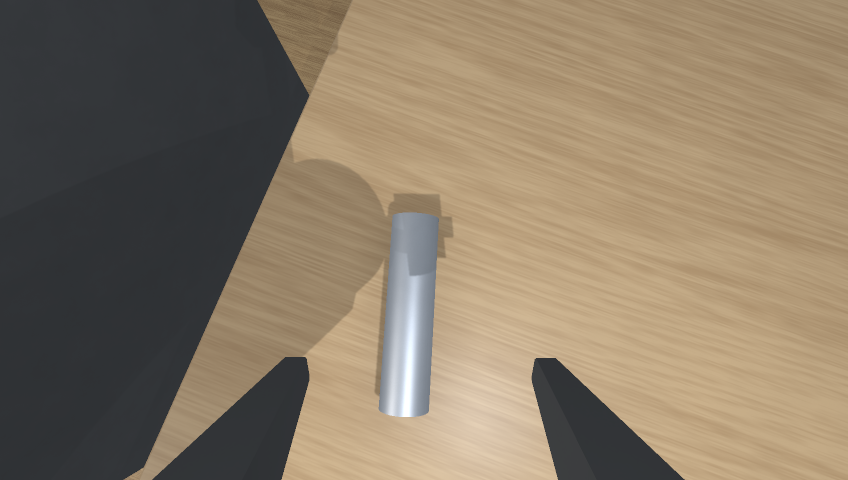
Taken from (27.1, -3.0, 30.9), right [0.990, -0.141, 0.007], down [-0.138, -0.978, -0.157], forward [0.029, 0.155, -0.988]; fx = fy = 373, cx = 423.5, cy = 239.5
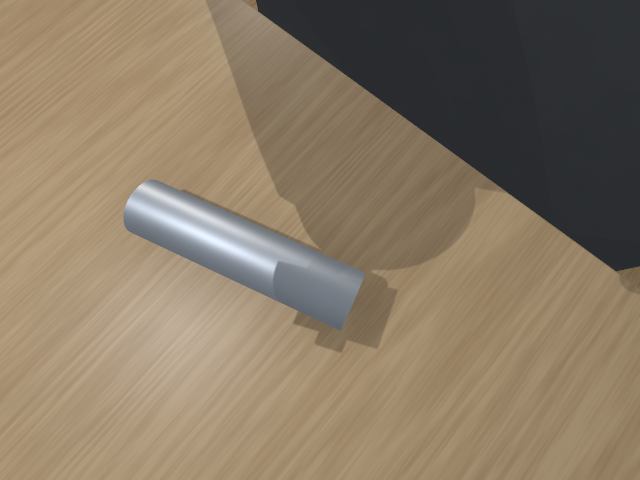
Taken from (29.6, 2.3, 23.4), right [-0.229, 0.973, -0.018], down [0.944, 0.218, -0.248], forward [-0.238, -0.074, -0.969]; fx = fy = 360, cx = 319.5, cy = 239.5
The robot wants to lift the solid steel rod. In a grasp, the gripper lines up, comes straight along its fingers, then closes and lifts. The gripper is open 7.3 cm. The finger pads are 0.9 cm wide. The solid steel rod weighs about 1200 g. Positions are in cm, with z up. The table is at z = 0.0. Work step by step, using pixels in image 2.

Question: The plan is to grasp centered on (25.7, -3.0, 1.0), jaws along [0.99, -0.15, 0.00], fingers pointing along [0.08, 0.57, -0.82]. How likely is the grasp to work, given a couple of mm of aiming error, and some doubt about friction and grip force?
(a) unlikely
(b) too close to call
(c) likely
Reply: Open fingertips: (236, 304) and (282, 200)
Their height above the table: 1.0 cm
Way in: clear.
The fingers overlap it by 3.6 cm from their tips.
Width at the pads: 3.7 cm
Once gripped, the pads press on it head-on.
Weight: about 1200 g
Center of mass: (245, 252)
The pads can hold that.
Answer: c
